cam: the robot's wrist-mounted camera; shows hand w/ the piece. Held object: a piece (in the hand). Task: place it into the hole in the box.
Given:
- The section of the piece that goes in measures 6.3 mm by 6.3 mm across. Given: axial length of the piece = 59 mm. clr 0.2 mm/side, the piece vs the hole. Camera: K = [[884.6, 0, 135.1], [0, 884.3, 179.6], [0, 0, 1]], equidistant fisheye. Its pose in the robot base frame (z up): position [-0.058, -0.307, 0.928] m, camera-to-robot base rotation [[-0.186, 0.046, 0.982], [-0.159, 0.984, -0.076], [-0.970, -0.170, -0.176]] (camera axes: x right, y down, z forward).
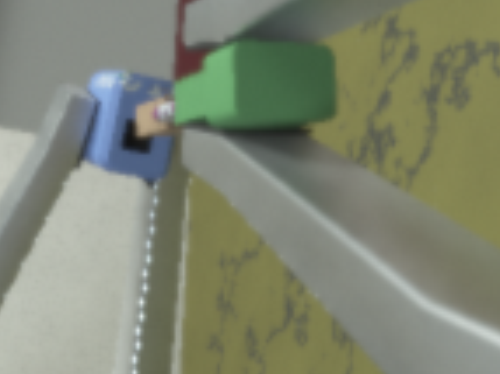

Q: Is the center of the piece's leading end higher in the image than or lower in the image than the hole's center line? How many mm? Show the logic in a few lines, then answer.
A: Tip at [151, 121], hole at [138, 136]
Gap along the axis ≈ 13.6 mm
Pushed straight in, it lands at [133, 118]
Its miss has a component of 16.9 px toward the top of the picture
Scale that way ≈ 4.56 px/mm
Offset = 16.9 / 4.56 = 3.7 mm
So: 3.7 mm higher
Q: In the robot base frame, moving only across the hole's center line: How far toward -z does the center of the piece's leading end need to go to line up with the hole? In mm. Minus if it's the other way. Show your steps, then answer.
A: Move toward the bottom of the picture ≈ 3.7 mm, along [0.14, 0.99, 0.05]
Move further from the camera ≈ 1.9 mm, along [0.11, 0.03, -0.99]
z: 3.7 × 0.05 + 1.9 × -0.99 = -1.7 mm
So: 1.7
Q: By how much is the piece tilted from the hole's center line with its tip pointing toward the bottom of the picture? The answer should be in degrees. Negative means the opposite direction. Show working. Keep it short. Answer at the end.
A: Tip at [151, 121]
50 mm back along its center line: [259, 89]
If it were straight, that would be at [244, 140]
The difference has a component of 53.3 px toward the top of the picture
At about 6.59 px/mm, that's 53.3 / 6.59 = 8.1 mm
Its tail end leans asin(8.1 / 50) = 9° that way, so its tip points toward the bottom of the picture
So: 9
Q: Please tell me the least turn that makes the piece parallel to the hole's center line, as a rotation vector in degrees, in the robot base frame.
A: [1, 1, -9]
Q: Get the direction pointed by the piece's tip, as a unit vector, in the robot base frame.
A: [0.99, 0.01, 0.13]
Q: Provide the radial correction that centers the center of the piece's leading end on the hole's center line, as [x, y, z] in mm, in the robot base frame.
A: [0.7, 3.7, -1.7]
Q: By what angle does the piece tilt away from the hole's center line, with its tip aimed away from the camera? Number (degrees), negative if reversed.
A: -1
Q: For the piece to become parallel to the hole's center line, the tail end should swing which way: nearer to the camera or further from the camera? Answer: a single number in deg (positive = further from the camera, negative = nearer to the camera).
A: -1
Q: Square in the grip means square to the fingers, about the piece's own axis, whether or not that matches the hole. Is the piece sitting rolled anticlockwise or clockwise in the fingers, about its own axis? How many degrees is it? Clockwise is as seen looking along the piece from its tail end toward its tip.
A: Unclear from this view: somewhere between 12 degrees clockwise and 19 degrees anticlockwise. A closer look or another angle would help.
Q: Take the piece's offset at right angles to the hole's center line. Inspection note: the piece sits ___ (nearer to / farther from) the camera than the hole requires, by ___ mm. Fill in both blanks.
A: Nearer to, 1.9 mm
